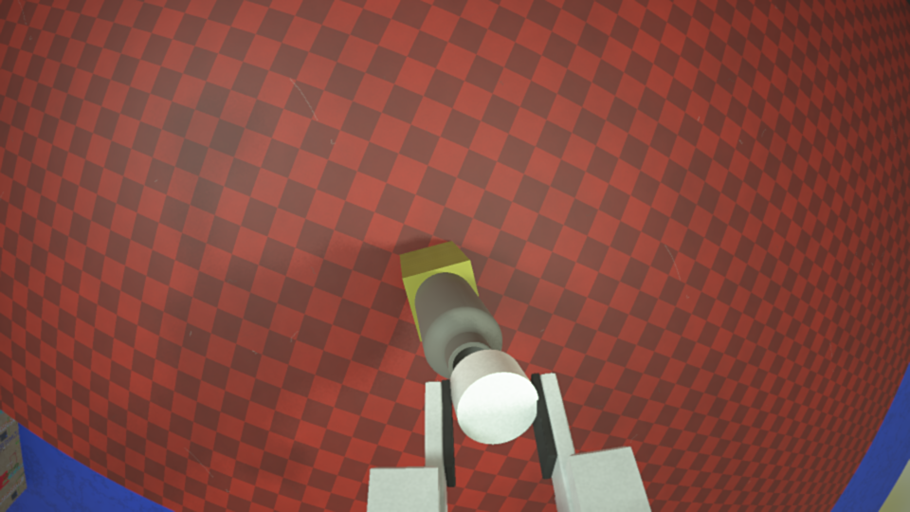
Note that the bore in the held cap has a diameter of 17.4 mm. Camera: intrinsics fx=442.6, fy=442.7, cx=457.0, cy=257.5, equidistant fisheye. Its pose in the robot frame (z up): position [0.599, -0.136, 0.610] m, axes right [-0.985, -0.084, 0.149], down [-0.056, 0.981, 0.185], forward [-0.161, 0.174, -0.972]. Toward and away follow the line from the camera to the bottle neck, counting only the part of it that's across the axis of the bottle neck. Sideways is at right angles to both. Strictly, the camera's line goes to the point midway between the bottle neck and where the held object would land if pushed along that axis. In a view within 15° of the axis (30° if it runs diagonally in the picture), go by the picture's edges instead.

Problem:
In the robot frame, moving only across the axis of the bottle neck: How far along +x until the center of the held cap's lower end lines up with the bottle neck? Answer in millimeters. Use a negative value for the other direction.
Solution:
0
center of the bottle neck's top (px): (472, 364)
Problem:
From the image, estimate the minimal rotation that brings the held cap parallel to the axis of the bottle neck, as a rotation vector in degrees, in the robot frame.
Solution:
[0, 0, 0]
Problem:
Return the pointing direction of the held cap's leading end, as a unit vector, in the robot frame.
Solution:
[0.00, 0.00, -1.00]
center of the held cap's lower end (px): (486, 383)
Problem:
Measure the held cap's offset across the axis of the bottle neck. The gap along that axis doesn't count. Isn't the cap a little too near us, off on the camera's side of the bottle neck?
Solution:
Yes
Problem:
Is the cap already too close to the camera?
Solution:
Yes
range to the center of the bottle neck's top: 14.3 cm
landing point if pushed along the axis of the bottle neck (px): (472, 353)
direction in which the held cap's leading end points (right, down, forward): [-0.15, -0.18, 0.97]
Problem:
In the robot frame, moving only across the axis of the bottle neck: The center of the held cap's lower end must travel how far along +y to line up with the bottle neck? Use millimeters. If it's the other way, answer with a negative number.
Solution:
4
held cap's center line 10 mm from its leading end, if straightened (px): (494, 400)
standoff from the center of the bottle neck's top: 21 mm
